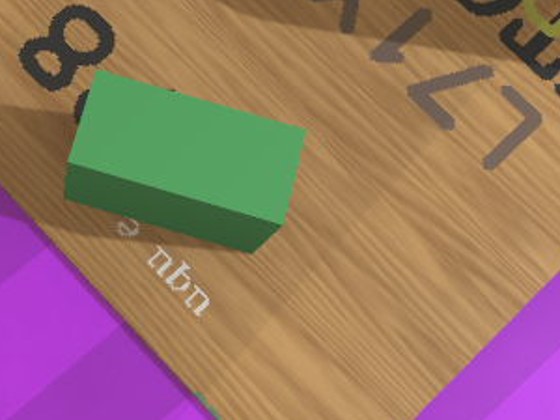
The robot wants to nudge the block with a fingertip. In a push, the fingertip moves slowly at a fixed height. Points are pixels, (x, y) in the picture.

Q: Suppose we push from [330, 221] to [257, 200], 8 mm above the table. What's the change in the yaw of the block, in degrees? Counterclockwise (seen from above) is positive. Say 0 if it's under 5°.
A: 0
